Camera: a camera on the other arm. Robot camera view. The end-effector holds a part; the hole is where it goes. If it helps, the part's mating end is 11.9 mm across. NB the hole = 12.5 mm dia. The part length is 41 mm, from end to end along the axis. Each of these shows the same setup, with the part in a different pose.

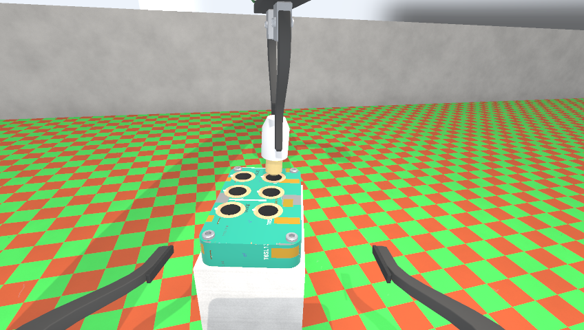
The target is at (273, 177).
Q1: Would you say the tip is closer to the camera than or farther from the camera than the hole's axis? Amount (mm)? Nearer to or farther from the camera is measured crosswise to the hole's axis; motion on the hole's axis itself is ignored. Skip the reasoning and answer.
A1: closer, 12.8 mm
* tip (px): (273, 172)

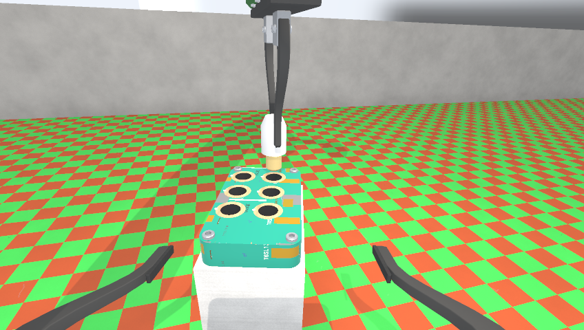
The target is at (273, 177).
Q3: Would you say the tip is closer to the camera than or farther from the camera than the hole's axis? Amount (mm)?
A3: 0.0 mm
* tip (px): (273, 168)

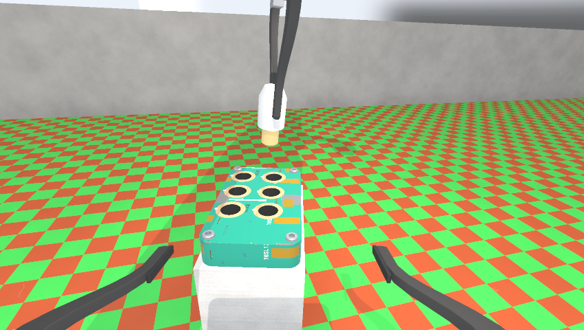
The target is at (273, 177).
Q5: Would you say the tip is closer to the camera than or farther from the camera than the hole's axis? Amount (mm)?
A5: closer, 5.8 mm
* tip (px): (269, 144)

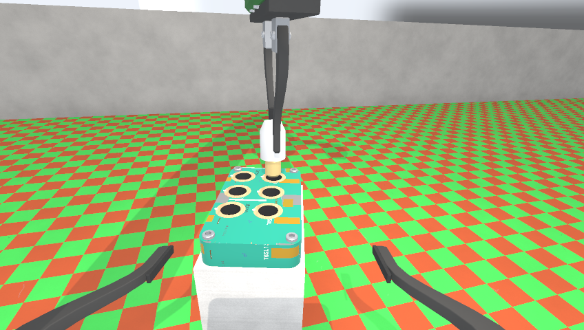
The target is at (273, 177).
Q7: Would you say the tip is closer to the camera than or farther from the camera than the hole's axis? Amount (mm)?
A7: closer, 4.4 mm
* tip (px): (273, 175)

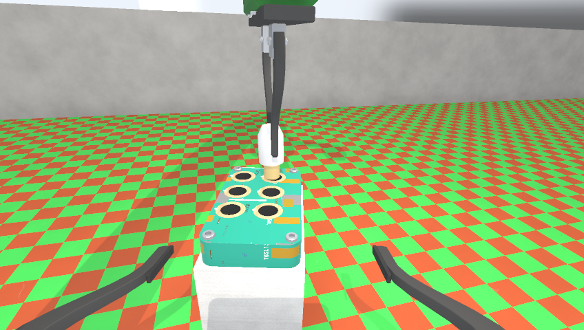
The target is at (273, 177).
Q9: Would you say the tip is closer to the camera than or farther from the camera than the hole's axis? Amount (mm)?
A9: closer, 3.4 mm
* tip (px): (272, 178)

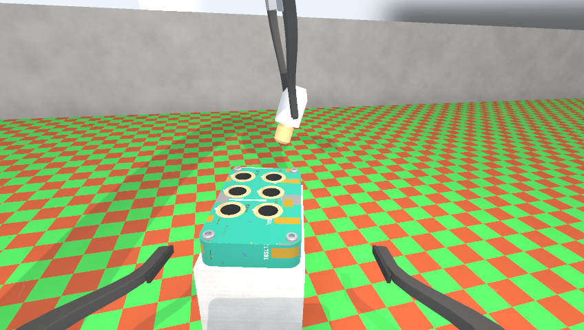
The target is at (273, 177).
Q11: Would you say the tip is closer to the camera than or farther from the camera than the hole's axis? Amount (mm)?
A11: 0.0 mm
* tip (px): (281, 142)

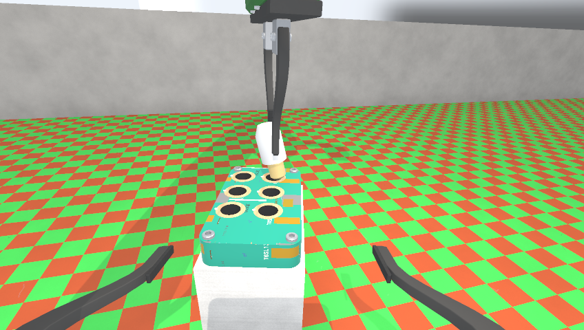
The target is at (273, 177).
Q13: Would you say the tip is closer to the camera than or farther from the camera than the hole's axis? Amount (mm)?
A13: closer, 6.6 mm
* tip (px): (278, 177)

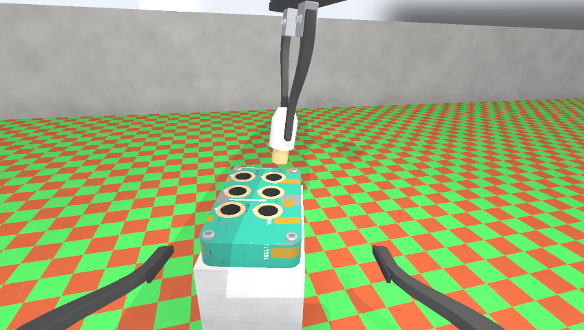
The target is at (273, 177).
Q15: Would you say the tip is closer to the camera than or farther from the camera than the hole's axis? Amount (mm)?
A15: closer, 1.3 mm
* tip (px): (279, 163)
